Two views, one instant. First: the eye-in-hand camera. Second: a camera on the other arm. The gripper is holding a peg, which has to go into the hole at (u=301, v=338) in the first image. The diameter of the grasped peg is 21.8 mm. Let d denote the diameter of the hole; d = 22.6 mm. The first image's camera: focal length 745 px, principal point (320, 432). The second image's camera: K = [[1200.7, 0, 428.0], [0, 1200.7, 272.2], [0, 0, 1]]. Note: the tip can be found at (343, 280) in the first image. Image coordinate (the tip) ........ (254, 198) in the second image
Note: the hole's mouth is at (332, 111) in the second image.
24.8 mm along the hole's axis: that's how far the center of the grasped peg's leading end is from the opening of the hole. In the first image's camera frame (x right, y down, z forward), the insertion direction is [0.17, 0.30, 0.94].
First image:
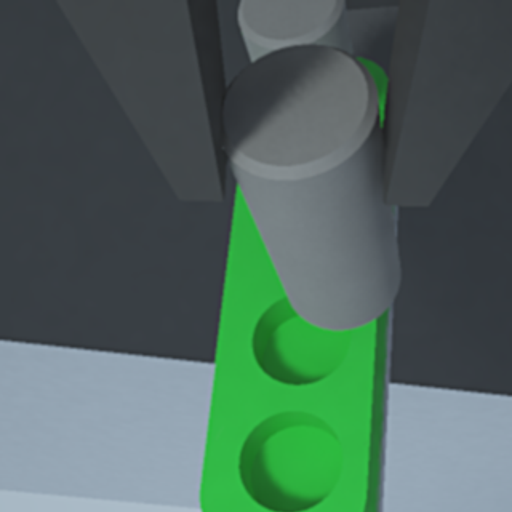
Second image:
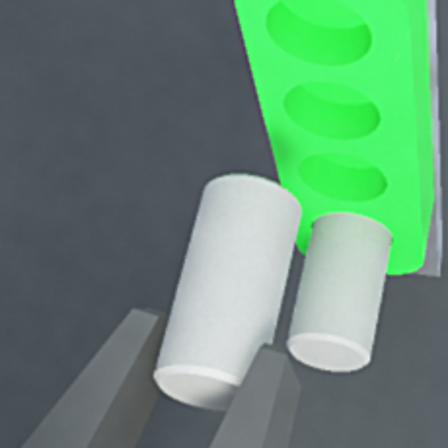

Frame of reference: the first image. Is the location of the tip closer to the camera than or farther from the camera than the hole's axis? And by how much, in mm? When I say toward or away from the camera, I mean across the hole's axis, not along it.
Closer, 4.6 mm
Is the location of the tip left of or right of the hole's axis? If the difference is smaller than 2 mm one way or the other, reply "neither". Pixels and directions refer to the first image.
Right
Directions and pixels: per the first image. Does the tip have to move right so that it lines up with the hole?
No
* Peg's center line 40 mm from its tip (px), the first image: (303, 137)
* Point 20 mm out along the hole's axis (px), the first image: (281, 295)
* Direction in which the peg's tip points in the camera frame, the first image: [0.17, 0.30, 0.94]
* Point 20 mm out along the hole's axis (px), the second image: (315, 185)
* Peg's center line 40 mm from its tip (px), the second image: (213, 363)
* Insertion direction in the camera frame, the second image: [0.14, -0.88, 0.46]
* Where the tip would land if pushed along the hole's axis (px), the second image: (276, 106)
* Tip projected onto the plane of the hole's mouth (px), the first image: (359, 336)
